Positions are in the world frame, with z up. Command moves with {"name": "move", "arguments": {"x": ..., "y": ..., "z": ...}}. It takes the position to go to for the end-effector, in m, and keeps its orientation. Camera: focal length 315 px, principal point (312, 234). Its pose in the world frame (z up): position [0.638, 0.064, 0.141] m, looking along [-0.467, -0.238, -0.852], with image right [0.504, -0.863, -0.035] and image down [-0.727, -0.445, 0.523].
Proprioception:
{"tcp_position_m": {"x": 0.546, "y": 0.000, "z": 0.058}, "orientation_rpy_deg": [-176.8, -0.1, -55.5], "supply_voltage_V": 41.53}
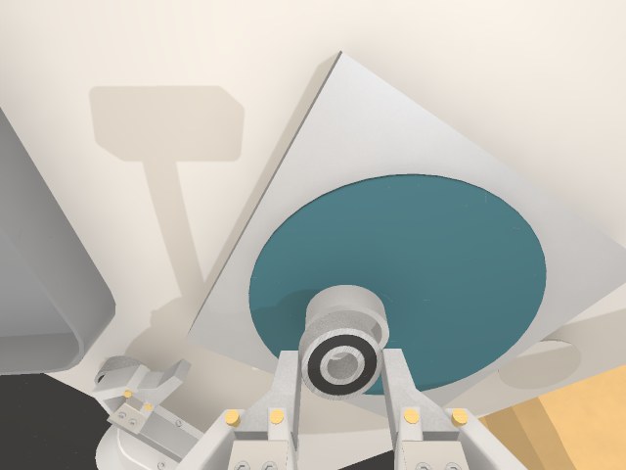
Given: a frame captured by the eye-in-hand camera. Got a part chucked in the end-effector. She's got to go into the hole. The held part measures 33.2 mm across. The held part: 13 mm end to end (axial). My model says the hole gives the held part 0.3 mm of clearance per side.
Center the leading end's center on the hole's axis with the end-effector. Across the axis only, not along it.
{"name": "move", "arguments": {"x": 0.543, "y": -0.008, "z": 0.058}}
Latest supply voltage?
41.53 V
